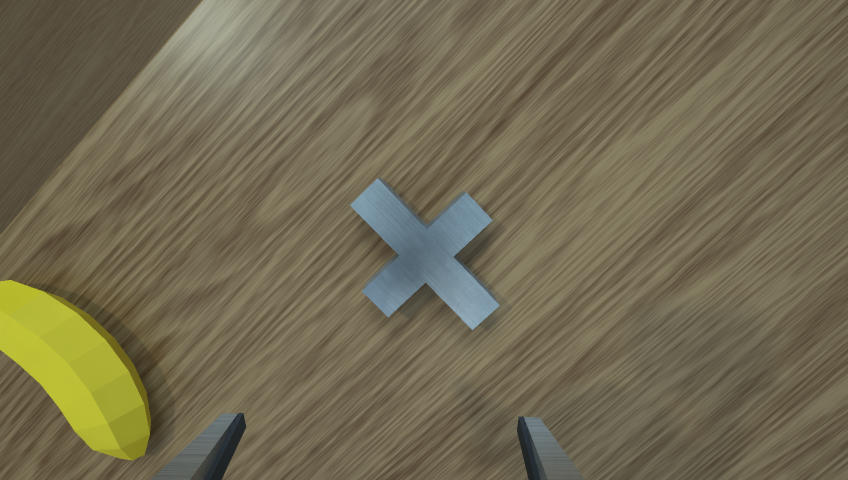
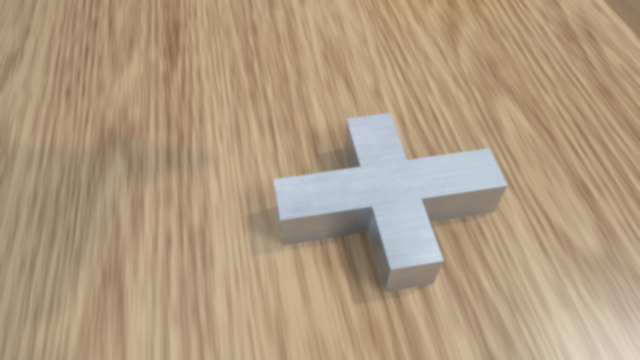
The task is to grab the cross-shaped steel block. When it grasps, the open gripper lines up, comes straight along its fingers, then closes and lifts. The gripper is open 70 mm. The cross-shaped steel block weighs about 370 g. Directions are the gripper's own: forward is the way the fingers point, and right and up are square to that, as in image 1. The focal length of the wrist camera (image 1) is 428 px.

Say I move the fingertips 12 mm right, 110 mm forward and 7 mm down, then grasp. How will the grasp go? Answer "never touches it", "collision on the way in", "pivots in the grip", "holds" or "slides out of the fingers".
holds

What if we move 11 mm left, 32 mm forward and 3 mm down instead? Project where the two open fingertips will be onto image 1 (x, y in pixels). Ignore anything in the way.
(251, 347) and (464, 350)

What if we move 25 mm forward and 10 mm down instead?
(279, 380) and (499, 383)

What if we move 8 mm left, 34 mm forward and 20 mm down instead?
(268, 386) and (470, 388)

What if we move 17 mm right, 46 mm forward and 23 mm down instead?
(346, 369) and (531, 371)

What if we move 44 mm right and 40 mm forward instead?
(418, 328) and (622, 331)

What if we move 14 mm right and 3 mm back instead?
(296, 429) and (574, 432)

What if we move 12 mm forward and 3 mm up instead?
(260, 378) and (510, 381)
